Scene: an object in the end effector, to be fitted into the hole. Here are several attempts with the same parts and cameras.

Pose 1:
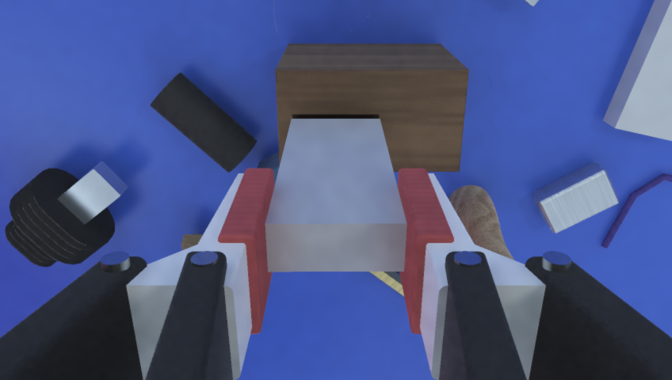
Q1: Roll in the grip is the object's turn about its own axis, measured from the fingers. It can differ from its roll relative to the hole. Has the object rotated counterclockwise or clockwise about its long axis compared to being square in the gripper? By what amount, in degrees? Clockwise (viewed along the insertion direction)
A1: 0°
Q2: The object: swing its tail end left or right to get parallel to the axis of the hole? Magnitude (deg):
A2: 0°

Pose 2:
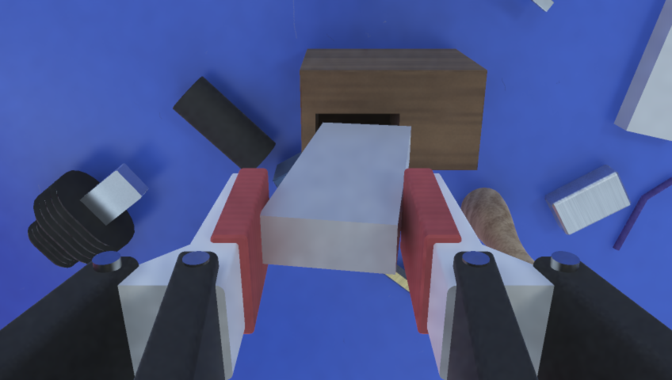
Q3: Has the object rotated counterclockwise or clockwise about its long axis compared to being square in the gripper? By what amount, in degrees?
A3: 0°
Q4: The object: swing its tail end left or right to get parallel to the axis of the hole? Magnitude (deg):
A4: 9° right

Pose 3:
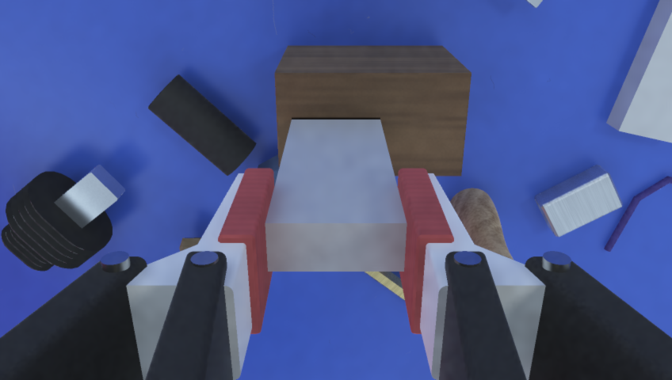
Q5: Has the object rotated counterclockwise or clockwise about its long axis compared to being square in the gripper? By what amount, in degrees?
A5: 0°
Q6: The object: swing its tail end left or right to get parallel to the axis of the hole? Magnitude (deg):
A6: 0°

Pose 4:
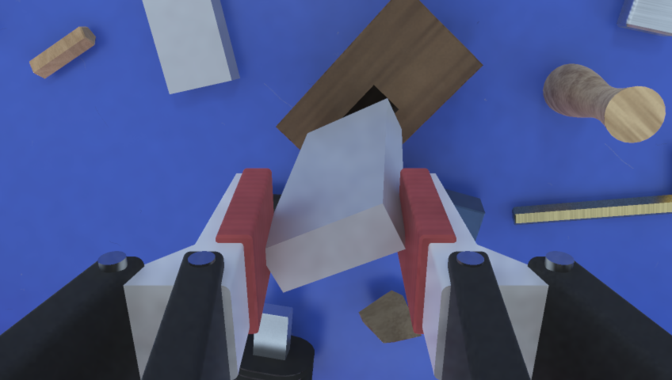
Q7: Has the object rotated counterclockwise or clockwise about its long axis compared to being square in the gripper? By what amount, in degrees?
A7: 26° counterclockwise
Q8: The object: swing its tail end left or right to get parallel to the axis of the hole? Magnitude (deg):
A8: 3° left

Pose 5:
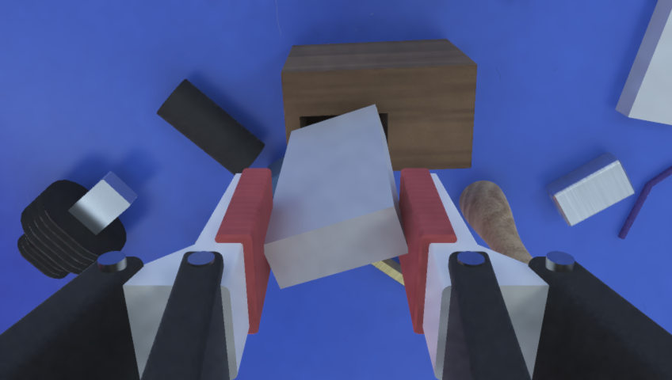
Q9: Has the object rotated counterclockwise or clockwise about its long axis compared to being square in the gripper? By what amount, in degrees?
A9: 19° counterclockwise
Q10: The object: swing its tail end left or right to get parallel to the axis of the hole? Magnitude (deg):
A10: 1° right

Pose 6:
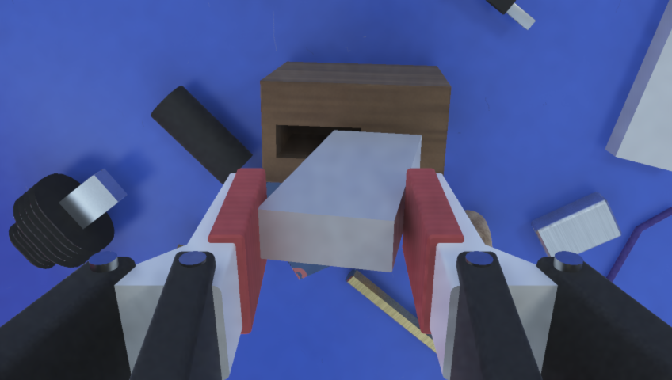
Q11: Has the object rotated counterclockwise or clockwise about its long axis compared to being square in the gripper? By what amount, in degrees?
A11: 0°
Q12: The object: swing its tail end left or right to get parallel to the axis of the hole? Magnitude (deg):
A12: 8° right

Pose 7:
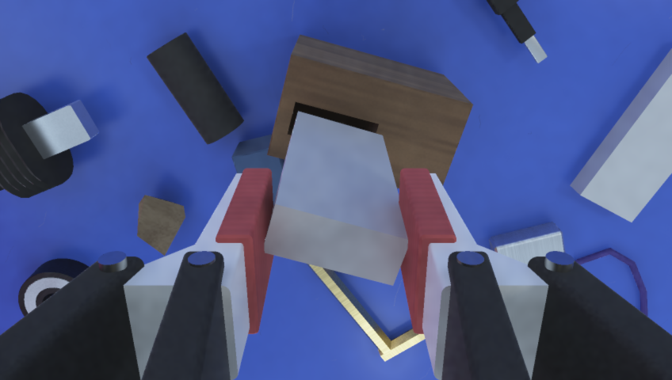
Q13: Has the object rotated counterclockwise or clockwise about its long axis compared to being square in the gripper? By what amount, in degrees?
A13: 17° clockwise
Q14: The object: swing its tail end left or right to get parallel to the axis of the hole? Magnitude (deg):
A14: 0°

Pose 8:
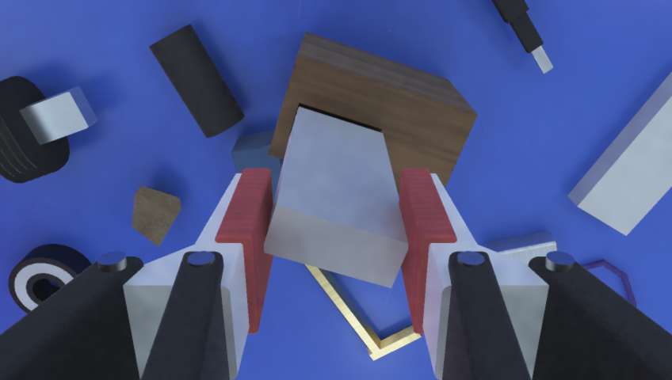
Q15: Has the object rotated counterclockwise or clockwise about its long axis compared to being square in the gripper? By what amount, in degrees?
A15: 18° clockwise
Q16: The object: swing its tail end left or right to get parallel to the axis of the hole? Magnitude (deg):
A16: 0°
